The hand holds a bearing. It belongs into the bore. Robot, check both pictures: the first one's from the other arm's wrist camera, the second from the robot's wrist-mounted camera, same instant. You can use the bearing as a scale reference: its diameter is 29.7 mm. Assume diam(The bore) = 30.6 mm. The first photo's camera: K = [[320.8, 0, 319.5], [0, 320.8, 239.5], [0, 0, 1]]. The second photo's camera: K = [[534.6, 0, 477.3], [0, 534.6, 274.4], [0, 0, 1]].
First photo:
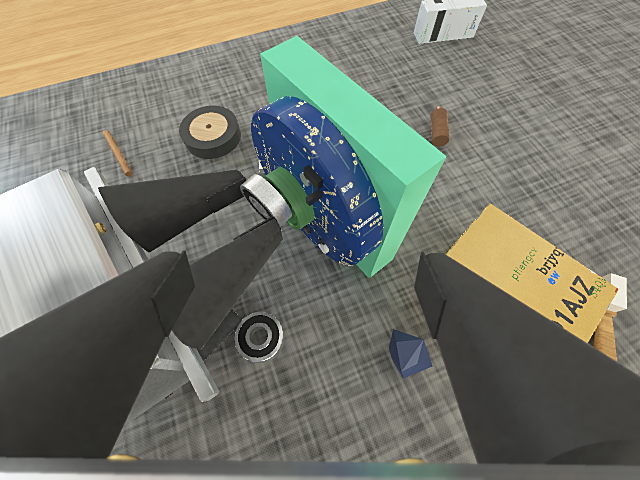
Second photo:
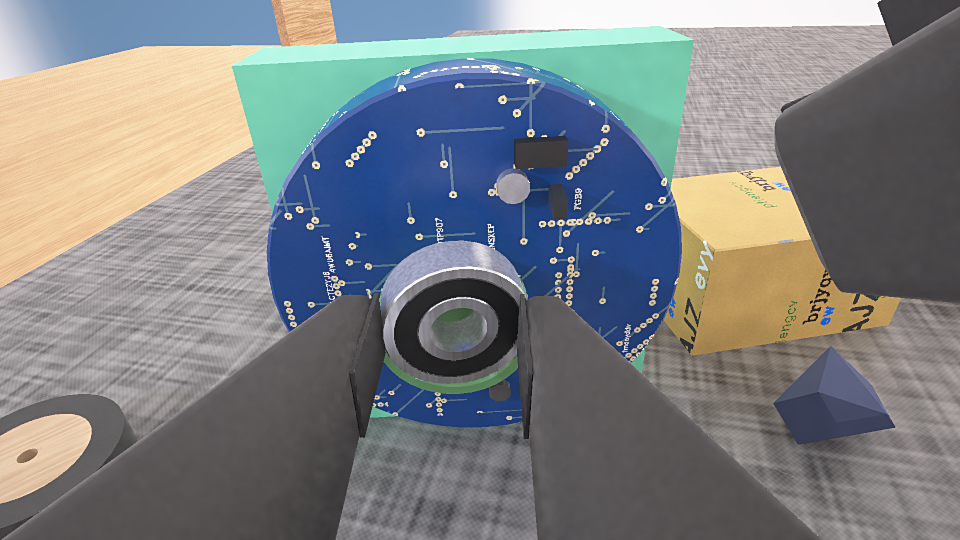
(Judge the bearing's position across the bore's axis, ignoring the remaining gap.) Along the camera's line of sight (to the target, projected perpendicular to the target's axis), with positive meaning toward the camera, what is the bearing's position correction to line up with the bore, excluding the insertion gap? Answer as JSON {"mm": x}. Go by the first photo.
{"mm": -11.0}

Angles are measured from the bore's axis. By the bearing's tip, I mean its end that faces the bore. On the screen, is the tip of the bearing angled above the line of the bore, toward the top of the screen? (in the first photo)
Yes

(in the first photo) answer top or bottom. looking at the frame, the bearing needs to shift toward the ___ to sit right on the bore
bottom

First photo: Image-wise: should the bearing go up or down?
Down
